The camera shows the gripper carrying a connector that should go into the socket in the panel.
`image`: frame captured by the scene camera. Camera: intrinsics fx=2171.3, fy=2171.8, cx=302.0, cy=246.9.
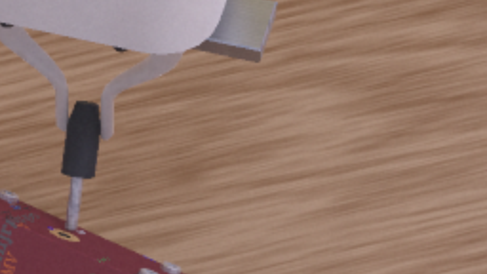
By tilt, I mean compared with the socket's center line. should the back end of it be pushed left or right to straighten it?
right

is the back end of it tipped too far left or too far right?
left

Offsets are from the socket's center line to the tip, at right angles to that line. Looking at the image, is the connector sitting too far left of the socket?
No
